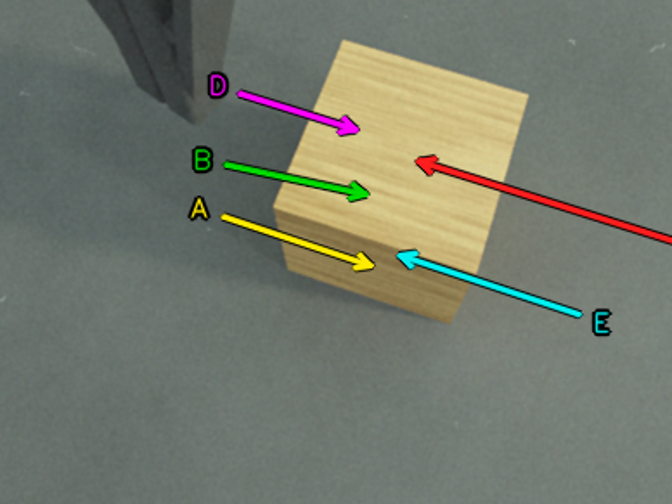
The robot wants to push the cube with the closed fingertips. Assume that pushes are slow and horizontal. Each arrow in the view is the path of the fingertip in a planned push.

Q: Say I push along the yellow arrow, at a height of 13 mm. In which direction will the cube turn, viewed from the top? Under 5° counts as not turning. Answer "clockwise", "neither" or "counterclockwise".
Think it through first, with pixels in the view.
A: The push goes from (223, 216) to (370, 265).
In the view, it goes mostly right.
The center of mass is at (399, 188). Projected to the push's height, it's at (396, 203).
The push's line passes below the center of mass.
Pushing right, below the center of mass, turns it counterclockwise.
Answer: counterclockwise
